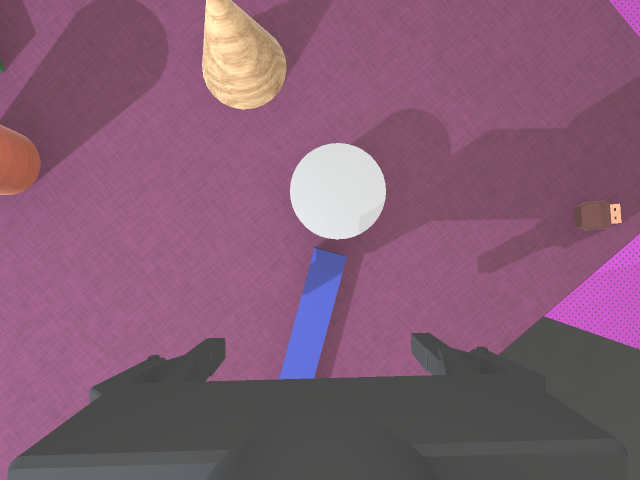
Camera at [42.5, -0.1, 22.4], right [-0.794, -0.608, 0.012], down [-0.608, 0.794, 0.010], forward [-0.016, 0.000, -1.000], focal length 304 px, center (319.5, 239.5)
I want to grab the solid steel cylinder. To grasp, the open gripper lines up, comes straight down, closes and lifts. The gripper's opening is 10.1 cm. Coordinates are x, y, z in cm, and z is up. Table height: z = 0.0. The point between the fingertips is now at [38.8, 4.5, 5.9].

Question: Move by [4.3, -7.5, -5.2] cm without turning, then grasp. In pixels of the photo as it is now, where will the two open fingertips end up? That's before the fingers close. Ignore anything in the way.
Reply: [263, 201] and [404, 198]

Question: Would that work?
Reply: Yes
